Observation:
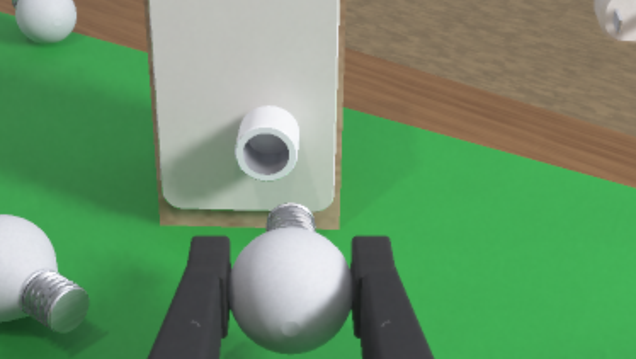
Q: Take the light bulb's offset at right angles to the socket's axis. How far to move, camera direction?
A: 3 mm toward the camera.
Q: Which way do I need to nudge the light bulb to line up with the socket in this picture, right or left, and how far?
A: Left, 8 mm
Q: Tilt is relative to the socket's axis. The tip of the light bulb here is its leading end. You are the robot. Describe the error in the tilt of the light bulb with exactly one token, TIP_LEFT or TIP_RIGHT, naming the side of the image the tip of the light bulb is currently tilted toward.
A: TIP_LEFT
